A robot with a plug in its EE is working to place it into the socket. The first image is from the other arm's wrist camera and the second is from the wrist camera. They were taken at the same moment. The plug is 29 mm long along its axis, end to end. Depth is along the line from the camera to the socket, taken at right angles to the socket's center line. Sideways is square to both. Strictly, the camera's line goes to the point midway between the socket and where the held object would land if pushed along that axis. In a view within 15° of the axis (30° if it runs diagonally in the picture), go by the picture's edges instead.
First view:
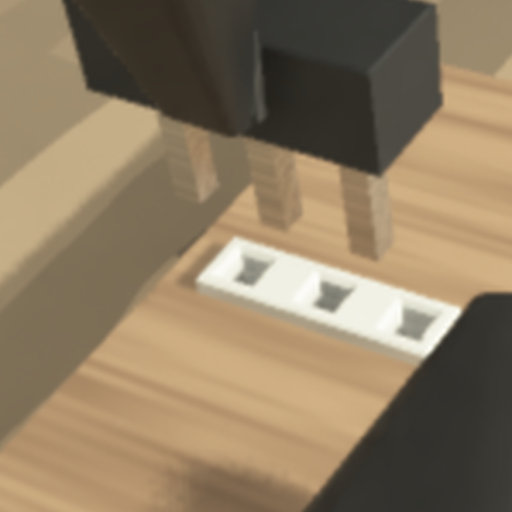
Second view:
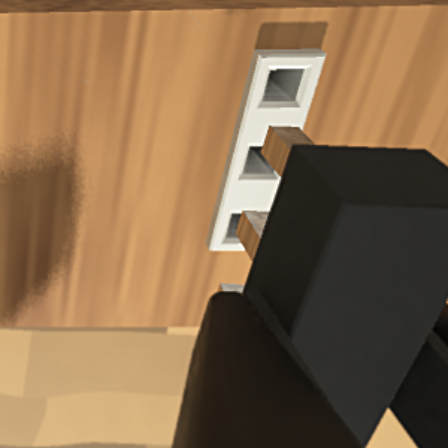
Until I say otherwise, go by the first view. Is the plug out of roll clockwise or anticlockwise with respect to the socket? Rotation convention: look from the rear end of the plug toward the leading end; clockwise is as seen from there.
Clockwise
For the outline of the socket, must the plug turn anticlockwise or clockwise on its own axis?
Anticlockwise
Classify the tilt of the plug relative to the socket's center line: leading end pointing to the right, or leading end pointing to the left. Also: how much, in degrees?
2.0° right
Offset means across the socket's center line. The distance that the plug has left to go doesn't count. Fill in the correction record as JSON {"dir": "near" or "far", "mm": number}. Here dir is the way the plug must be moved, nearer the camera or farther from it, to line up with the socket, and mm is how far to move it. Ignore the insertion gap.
{"dir": "far", "mm": 6.6}
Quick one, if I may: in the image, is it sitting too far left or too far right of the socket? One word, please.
left
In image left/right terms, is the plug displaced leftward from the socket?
Yes
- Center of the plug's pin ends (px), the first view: x=281, y=218
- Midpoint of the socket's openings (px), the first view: x=325, y=292
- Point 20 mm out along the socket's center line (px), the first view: x=312, y=166
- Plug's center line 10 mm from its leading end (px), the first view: x=269, y=149
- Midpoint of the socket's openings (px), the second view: x=263, y=162
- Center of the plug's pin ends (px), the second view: x=252, y=222
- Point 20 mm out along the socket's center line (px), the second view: x=318, y=227
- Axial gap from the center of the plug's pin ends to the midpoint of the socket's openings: 18.0 mm
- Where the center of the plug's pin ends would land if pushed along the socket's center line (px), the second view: x=212, y=164
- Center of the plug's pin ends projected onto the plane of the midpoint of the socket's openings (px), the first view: x=296, y=331
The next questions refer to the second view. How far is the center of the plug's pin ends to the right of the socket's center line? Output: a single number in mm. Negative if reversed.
-6.0
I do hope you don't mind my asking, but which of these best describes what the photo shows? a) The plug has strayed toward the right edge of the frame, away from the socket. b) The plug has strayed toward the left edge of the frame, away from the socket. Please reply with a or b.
b
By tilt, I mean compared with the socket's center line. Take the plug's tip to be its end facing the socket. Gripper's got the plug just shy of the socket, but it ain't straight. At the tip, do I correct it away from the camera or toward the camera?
Toward
